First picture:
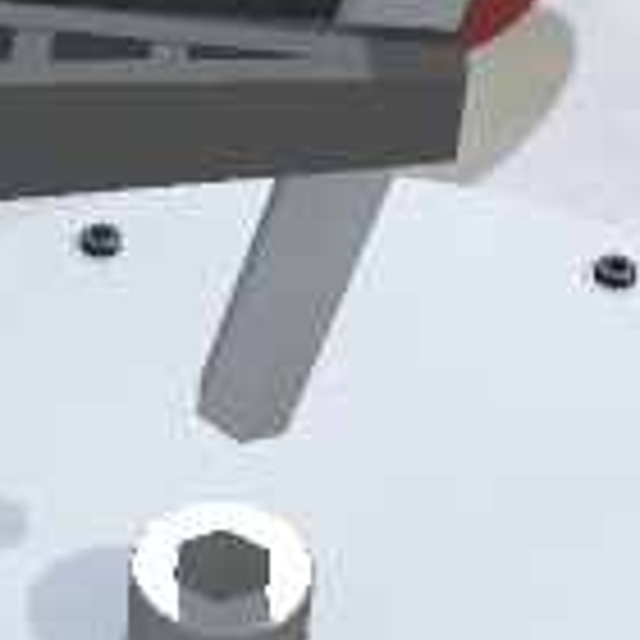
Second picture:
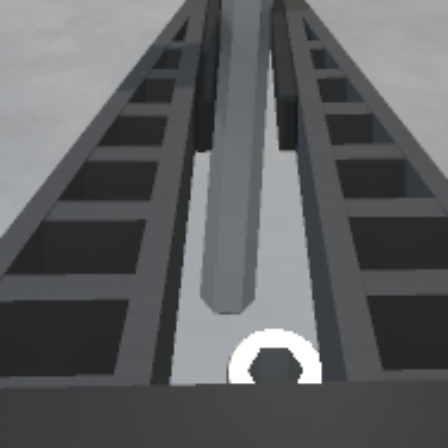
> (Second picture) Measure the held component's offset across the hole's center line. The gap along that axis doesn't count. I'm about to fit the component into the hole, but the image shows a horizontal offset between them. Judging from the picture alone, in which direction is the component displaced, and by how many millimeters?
Left, 8.1 mm.
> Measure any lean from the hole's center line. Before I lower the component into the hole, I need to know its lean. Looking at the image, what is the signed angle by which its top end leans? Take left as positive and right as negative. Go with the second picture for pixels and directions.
-3°
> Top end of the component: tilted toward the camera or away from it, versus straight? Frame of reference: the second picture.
Away
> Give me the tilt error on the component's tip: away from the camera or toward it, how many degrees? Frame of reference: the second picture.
Toward the camera, 12°
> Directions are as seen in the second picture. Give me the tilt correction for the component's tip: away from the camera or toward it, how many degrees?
Away from the camera, 12°
